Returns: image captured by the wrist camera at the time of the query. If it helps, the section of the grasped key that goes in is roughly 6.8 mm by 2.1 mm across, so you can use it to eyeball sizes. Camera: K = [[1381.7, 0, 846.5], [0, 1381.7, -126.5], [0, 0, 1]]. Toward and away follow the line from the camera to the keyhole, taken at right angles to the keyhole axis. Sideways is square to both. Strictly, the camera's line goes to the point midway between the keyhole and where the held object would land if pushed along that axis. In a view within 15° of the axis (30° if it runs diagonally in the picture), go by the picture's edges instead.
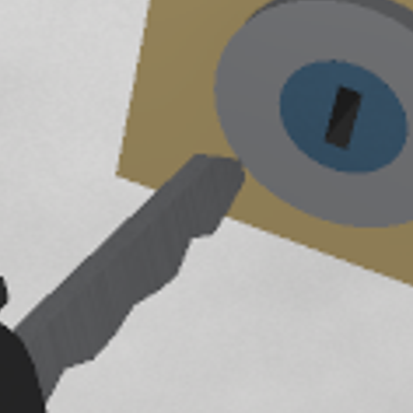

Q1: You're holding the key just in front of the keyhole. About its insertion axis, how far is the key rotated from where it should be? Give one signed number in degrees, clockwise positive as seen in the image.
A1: -21°

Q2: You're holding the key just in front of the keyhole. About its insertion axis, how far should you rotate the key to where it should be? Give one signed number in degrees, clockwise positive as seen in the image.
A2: +21°

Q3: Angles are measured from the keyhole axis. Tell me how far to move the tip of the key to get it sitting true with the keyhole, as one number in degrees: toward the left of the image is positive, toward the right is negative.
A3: 3°

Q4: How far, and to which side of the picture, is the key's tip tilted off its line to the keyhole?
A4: 3° to the right

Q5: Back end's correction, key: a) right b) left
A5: a

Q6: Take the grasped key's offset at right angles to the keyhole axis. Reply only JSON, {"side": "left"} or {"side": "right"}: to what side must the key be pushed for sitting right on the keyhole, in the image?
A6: {"side": "right"}
